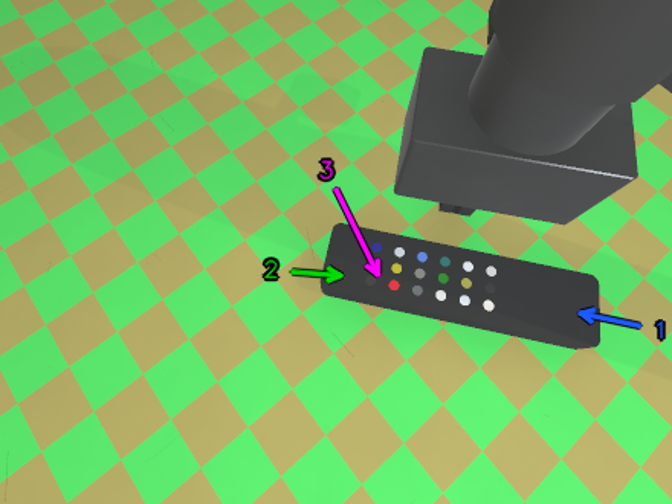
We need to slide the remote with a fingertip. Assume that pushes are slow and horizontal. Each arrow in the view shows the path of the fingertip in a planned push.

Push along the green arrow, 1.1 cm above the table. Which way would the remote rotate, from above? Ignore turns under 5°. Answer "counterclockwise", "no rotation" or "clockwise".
no rotation

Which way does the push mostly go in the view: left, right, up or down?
right

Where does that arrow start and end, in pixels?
From [292, 271] to [340, 275]
